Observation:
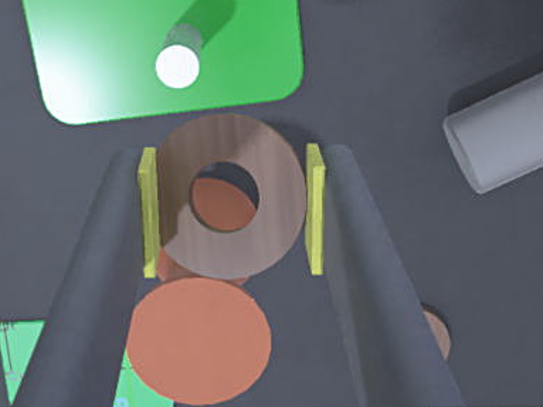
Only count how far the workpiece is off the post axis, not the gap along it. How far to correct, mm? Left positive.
14.0 mm
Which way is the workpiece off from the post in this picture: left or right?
right
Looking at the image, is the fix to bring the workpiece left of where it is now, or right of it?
The fix is to bring it left.
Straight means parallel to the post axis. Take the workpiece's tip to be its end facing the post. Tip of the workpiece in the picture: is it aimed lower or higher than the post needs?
lower
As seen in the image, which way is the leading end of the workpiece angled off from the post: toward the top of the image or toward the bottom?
bottom
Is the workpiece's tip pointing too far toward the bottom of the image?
Yes
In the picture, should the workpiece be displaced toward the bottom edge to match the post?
No
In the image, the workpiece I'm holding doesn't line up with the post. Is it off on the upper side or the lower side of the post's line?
lower
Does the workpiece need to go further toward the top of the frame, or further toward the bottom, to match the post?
Further toward the top
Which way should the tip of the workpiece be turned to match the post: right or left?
Left
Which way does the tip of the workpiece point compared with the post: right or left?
Right
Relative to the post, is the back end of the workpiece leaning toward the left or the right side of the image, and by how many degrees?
Toward the left side, 11 degrees
